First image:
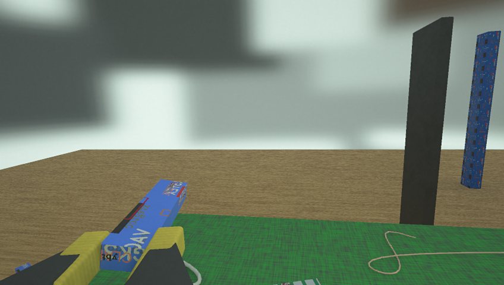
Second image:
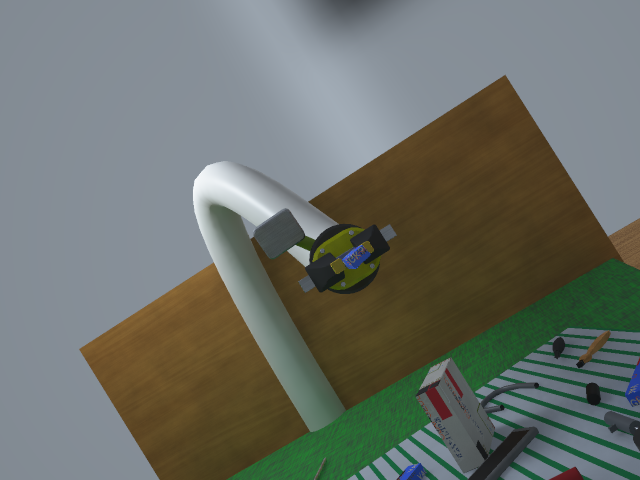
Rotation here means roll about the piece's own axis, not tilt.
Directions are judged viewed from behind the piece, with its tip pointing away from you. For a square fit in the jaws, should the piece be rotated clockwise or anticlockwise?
Anticlockwise
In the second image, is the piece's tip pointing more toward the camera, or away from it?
Toward
